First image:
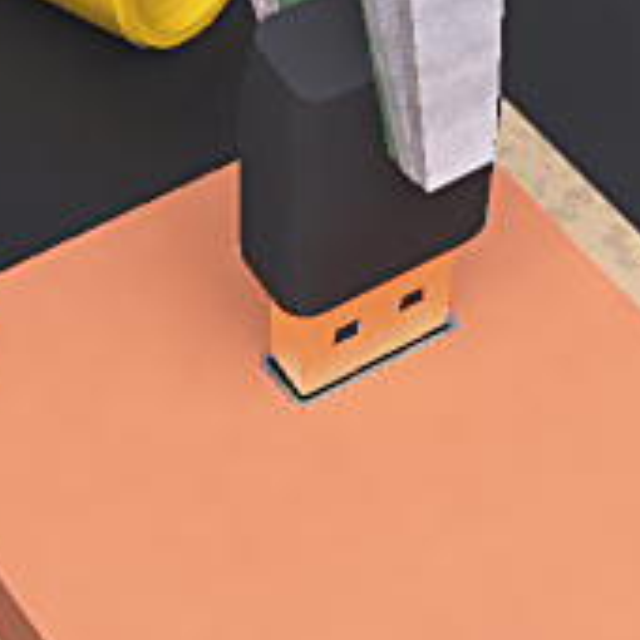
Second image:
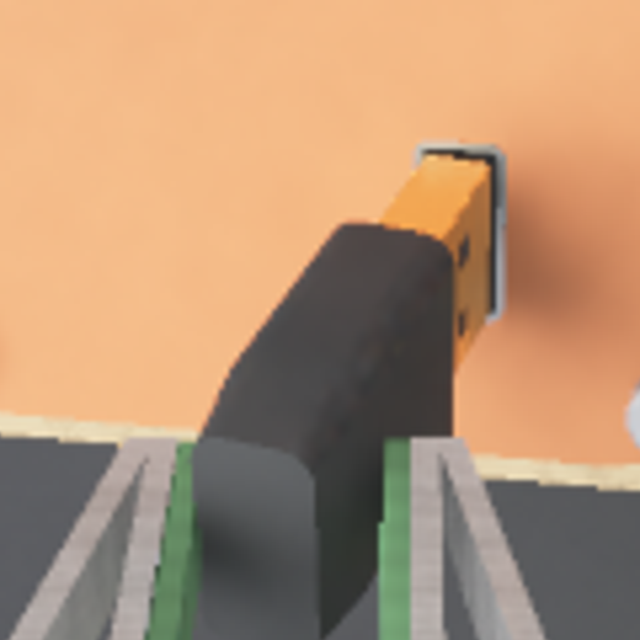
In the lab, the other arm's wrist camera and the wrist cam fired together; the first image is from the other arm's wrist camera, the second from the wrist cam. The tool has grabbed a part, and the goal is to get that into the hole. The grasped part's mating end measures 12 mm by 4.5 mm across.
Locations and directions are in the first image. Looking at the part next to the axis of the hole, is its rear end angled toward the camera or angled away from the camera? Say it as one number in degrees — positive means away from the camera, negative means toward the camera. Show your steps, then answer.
Tip at [358, 337]
20 mm back along its center line: [368, 163]
If it were straight, that would be at [334, 124]
The difference has a component of 37.6 px toward the camera
At about 11.02 px/mm, that's 37.6 / 11.02 = 3.4 mm
Its rear end leans asin(3.4 / 20) = 10° that way, so its tip points away from the camera
So: -10
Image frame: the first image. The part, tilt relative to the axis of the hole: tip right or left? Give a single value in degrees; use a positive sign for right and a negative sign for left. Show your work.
Tip at [358, 337]
20 mm back along its center line: [368, 163]
If it were straight, that would be at [334, 124]
The difference has a component of 29.0 px right
At about 15.81 px/mm, that's 29.0 / 15.81 = 1.8 mm
Its rear end leans asin(1.8 / 20) = 5° that way, so its tip points left
So: -5
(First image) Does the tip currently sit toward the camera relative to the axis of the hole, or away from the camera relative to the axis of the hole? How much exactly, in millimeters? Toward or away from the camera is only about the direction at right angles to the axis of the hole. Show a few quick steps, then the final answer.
The first image: tip at [358, 337], hole at [359, 342]
The second image: tip at [457, 237], hole at [458, 233]
Let g be the gap along the axis, d the offset away from the first image's camera, and s the offset to the right in the first image
s ≈ 0.0 mm
In the first image it looks 0.4 mm out along the axis: 0.67 g + 0.74 d = 0.4
In the second image it looks 0.0 mm across the axis (right is positive): 0.96 d - 0.28 s = 0.0
Solving: g = 0.6 mm, d = 0.0 mm
So: 0.0 mm
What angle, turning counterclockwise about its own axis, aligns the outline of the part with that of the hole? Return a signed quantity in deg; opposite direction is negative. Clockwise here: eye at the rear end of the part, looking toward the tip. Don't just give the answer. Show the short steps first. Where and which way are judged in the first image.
Across its tip, its midline runs from [285, 374] to [430, 301]
Matched to the hole, that would run from [285, 374] to [430, 301]
So it's rolled about 0°
So: 0
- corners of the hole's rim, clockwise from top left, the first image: [264, 359], [414, 283], [453, 326], [302, 404]
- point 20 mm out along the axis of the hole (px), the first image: [335, 131]
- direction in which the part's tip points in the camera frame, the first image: [-0.12, 0.44, 0.89]
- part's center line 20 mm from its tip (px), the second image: [348, 406]
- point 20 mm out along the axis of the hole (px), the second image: [415, 409]
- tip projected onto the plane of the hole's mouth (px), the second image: [458, 233]
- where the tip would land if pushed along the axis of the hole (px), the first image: [359, 342]
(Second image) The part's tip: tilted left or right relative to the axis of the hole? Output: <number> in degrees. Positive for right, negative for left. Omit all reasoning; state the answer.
11
